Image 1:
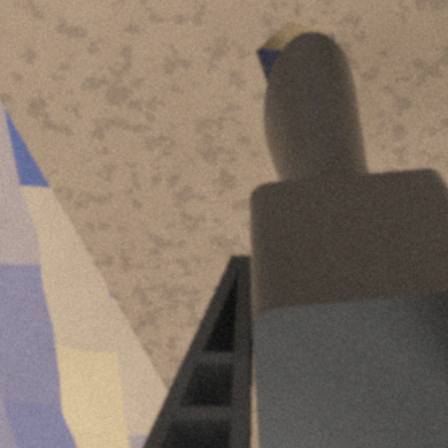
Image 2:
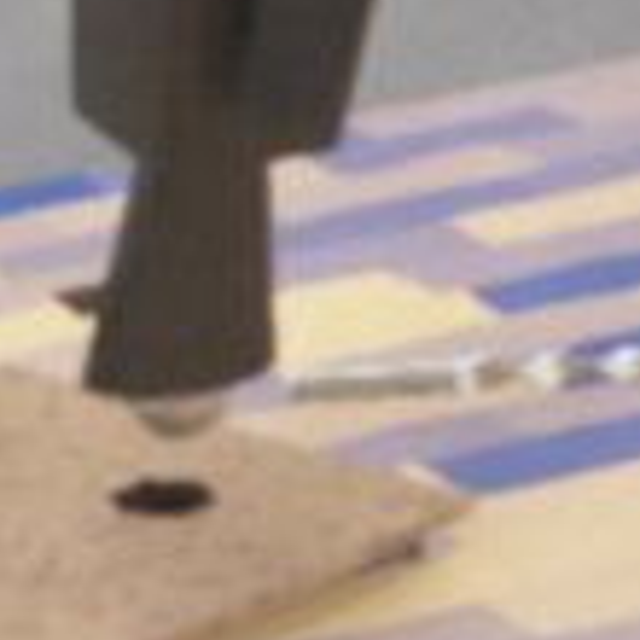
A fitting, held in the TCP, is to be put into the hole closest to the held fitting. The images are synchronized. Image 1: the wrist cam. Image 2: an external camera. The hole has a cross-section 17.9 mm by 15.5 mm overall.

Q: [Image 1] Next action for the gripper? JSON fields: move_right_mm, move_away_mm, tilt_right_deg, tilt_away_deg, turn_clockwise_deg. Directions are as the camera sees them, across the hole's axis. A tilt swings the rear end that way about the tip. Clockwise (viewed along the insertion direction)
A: {"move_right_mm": -0.7, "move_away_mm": 1.6, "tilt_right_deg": -9, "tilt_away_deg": 2, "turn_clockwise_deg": -15}
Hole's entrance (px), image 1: (300, 61)
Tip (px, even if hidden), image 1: (303, 87)
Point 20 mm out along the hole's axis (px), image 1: (297, 123)
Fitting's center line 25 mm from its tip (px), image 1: (323, 167)
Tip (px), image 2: (172, 427)
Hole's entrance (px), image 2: (162, 497)
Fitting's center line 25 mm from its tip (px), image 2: (189, 272)
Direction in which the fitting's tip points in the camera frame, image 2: [-0.03, 0.80, 0.60]
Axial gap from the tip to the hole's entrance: 11 mm
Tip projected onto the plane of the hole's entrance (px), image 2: (174, 497)
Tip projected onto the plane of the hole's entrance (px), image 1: (304, 54)
